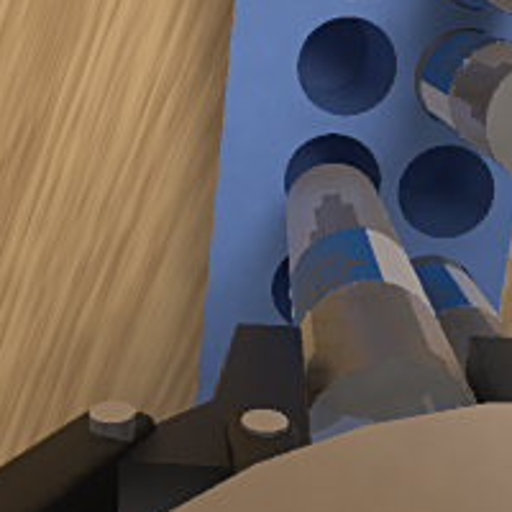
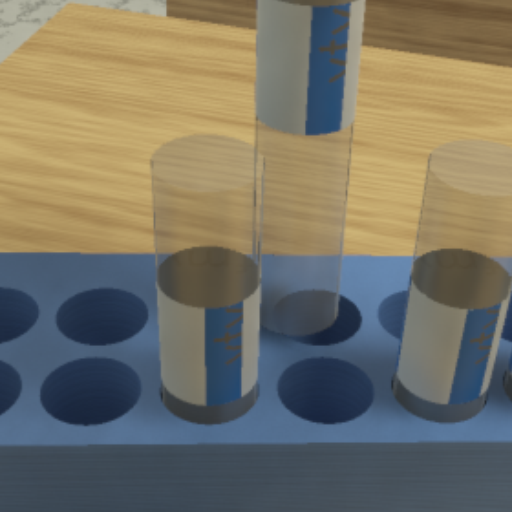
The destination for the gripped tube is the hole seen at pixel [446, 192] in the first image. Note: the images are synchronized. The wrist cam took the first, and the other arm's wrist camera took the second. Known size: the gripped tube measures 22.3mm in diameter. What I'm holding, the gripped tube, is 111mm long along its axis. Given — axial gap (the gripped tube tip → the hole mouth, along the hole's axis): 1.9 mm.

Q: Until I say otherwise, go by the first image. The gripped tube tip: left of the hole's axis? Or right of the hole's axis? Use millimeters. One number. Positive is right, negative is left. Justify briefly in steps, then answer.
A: Leading end at (332, 207), hole at (446, 192)
Gap along the axis ≈ 1.9 mm
Pushed straight in, it lands at (331, 205)
Its miss has a component of 114.3 px left
Scale that way ≈ 4.15 px/mm
Offset = 114.3 / 4.15 = 27.5 mm
Answer: -27.5
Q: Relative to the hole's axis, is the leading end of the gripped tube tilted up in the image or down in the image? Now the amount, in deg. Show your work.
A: Leading end at (332, 207)
50 mm back along its center line: (350, 277)
If it were straight, that would be at (359, 276)
The difference has a component of 0.4 px down in the image
At about 5.11 px/mm, that's 0.4 / 5.11 = 0.1 mm
Its back end leans asin(0.1 / 50) = 0° that way
Answer: 0°
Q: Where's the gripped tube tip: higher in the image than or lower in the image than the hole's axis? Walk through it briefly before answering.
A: Leading end at (332, 207), hole at (446, 192)
Gap along the axis ≈ 1.9 mm
Pushed straight in, it lands at (331, 205)
Its miss has a component of 13.6 px down in the image
Scale that way ≈ 4.02 px/mm
Offset = 13.6 / 4.02 = 3.4 mm
Answer: lower
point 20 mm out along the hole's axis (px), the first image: (466, 214)
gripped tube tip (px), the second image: (294, 311)
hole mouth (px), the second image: (325, 389)
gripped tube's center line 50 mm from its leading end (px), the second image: (303, 135)
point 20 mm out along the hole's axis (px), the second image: (332, 324)
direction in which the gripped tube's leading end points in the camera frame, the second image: [-0.05, 0.79, 0.61]
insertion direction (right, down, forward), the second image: [-0.06, 0.77, 0.64]
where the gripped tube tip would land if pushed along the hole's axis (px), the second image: (294, 317)
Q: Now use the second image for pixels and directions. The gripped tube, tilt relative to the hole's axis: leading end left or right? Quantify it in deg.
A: right, 1°
